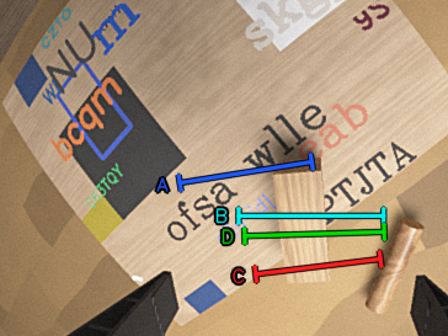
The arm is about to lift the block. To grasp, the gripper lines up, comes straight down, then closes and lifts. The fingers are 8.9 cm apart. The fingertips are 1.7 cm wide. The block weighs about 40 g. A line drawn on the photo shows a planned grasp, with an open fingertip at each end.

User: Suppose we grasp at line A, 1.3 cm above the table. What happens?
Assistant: A finger hits the block on the way in.
